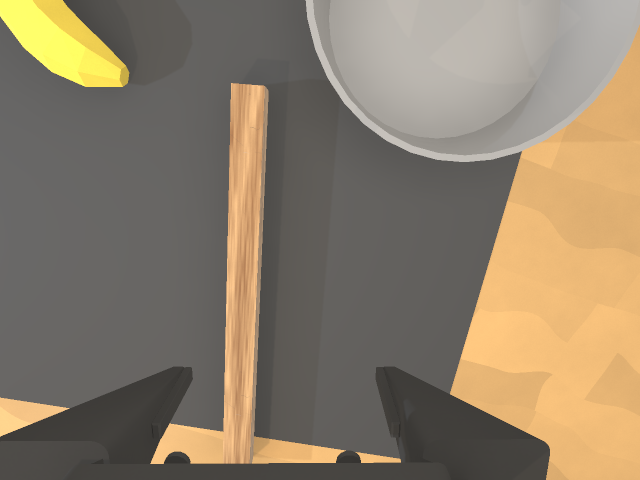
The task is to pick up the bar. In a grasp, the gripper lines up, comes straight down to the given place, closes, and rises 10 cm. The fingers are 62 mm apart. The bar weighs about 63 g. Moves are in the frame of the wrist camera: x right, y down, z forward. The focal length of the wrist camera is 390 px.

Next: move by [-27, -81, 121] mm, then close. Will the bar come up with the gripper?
Yes.

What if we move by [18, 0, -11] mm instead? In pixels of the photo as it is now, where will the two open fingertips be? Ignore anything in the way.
[239, 384] and [437, 384]

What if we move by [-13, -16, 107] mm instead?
[228, 286] and [329, 286]
